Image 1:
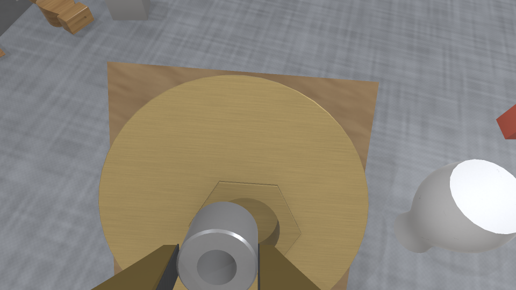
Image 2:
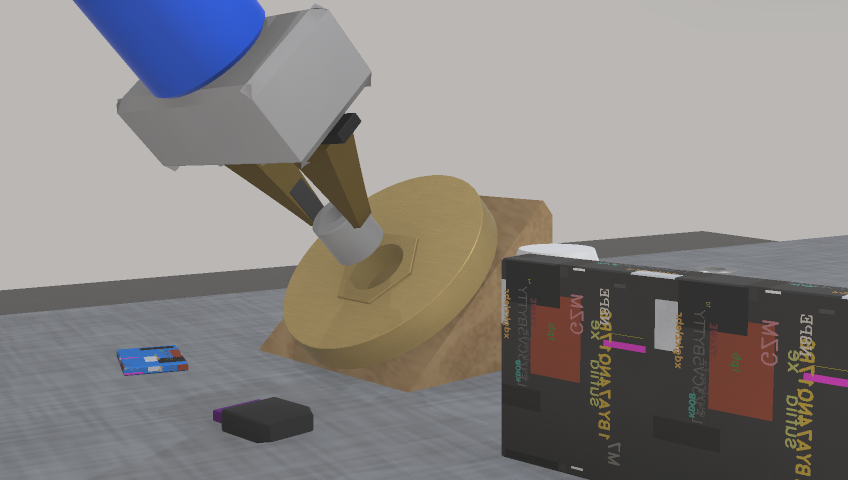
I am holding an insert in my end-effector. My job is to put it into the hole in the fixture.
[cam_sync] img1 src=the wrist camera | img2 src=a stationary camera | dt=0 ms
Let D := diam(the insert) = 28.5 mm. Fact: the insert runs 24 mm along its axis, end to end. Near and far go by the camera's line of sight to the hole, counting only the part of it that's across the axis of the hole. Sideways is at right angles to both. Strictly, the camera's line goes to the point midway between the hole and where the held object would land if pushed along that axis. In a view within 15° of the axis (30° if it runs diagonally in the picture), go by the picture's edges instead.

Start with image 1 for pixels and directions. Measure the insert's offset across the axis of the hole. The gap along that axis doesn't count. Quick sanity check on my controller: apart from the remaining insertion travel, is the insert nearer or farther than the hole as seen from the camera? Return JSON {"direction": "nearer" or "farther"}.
{"direction": "nearer"}
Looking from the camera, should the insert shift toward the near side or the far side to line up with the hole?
Far side
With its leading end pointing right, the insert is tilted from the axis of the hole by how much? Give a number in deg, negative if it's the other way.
0
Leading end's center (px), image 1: [224, 233]
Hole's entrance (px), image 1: [245, 230]
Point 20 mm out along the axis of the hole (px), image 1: [242, 255]
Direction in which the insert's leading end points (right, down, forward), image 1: [0.00, -0.23, 0.97]
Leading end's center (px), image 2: [359, 245]
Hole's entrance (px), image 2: [376, 266]
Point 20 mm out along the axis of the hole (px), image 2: [356, 240]
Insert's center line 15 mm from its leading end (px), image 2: [344, 225]
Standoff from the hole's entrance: 10.9 mm
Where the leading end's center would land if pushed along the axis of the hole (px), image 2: [370, 259]
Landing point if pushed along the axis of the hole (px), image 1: [226, 221]
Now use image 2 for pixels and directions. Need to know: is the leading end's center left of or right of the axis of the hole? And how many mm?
0.1 mm left
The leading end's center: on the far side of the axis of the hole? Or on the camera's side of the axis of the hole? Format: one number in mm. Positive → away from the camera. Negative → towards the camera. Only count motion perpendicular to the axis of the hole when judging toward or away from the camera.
9.5
